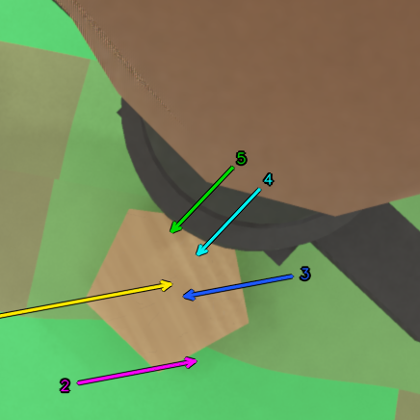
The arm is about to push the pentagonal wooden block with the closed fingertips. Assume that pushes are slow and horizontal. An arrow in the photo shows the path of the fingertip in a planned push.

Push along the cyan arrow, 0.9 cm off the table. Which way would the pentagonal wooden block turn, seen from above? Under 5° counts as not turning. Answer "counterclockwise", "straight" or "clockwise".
straight
